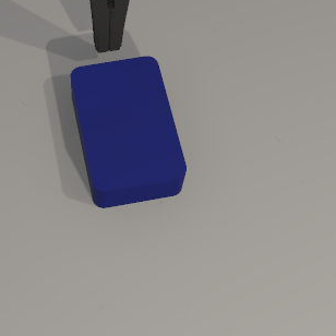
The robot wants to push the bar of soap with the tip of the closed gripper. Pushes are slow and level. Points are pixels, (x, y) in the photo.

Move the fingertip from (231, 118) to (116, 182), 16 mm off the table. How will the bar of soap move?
It slides, and turns clockwise by about 45° (seen from above).

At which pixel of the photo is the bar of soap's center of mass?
(125, 130)
